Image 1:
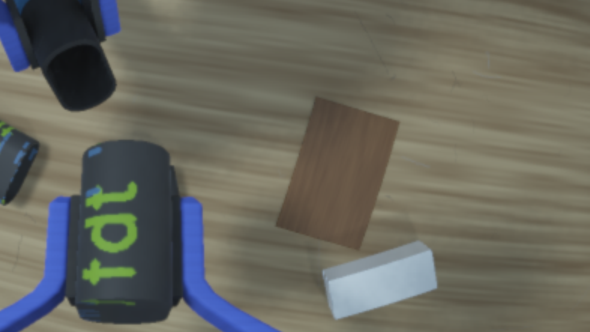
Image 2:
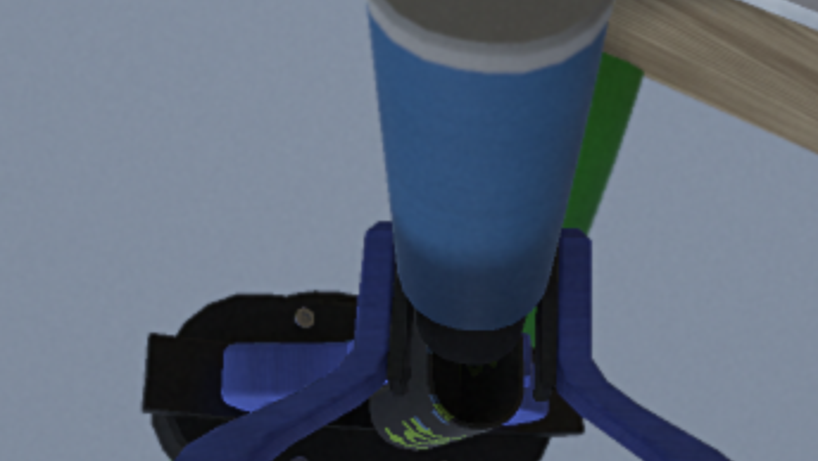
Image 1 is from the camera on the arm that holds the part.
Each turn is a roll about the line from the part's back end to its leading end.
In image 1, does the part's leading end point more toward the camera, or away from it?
Away
